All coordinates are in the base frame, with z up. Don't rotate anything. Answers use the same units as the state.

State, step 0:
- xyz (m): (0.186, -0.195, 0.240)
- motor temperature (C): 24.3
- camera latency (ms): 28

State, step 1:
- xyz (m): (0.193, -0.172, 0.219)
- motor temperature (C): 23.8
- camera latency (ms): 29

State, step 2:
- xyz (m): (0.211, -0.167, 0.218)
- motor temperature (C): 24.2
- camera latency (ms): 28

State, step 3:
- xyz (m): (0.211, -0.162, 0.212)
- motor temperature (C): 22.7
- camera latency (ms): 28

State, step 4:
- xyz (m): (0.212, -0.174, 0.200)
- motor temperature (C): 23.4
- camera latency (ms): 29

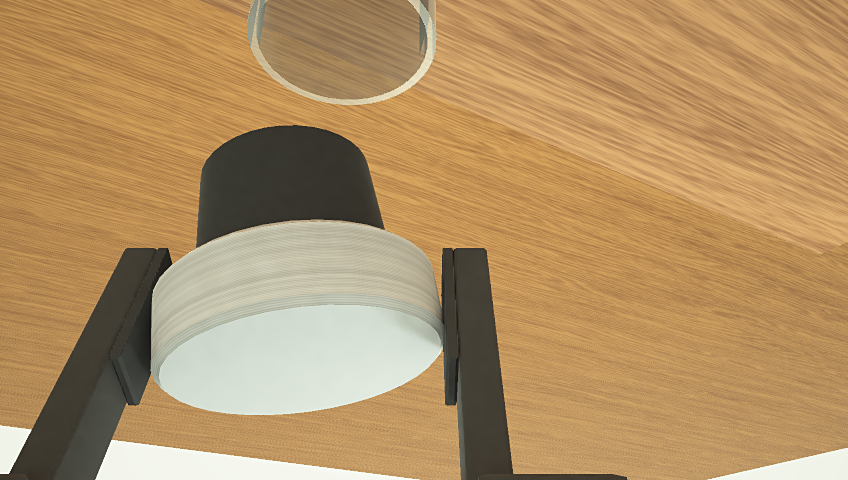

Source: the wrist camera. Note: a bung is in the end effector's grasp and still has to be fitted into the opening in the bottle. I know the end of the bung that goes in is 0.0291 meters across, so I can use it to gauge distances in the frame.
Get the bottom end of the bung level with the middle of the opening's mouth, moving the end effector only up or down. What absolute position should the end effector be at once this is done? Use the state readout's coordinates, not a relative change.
(0.212, -0.174, 0.174)

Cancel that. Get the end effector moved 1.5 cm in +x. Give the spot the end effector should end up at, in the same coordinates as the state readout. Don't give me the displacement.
(0.227, -0.174, 0.200)
